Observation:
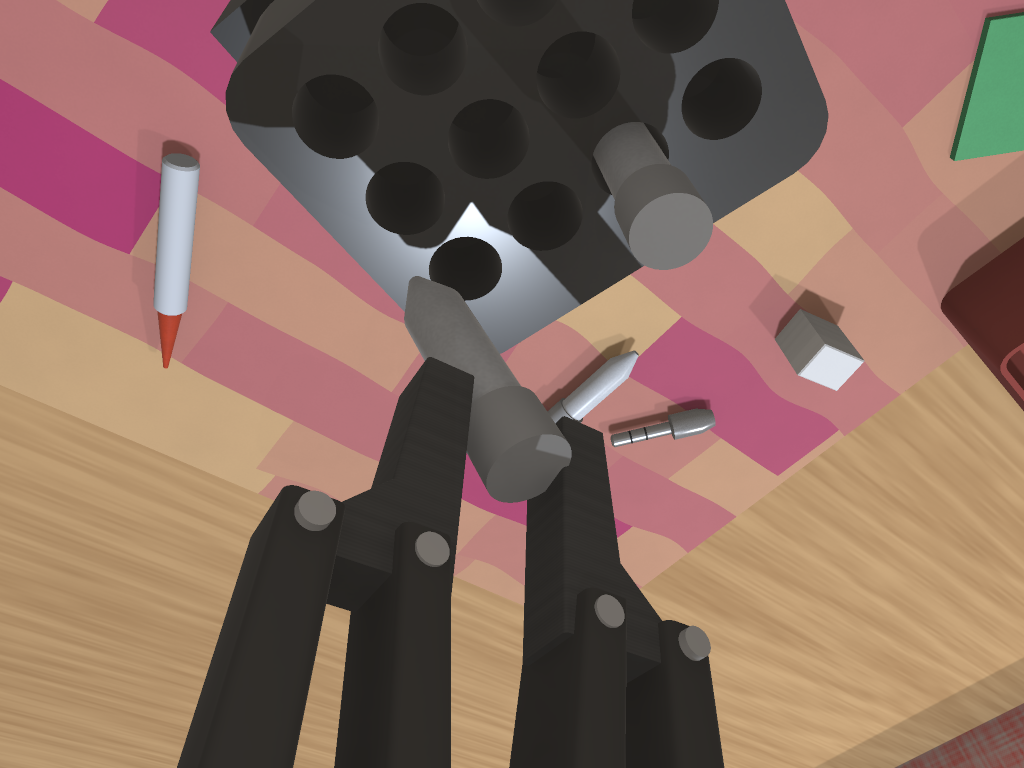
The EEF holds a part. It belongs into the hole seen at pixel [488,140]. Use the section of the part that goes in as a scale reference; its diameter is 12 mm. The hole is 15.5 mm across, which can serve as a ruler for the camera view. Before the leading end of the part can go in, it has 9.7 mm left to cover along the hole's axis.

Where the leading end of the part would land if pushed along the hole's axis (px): (414, 257)
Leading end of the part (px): (415, 282)
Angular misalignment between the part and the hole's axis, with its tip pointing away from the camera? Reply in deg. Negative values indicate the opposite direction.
-5
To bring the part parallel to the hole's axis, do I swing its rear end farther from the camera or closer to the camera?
Closer
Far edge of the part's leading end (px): (416, 288)
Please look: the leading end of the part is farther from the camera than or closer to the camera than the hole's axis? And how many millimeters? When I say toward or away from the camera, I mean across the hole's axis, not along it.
23.3 mm farther
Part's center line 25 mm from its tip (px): (462, 358)
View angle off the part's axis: 38 degrees
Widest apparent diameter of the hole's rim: 82 px
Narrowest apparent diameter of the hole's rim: 79 px
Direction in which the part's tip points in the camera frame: [-0.41, -0.62, 0.67]
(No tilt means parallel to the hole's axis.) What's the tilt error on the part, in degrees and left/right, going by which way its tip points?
17° left
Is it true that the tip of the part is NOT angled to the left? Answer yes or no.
no
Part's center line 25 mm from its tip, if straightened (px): (418, 358)
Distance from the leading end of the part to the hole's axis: 29.0 mm
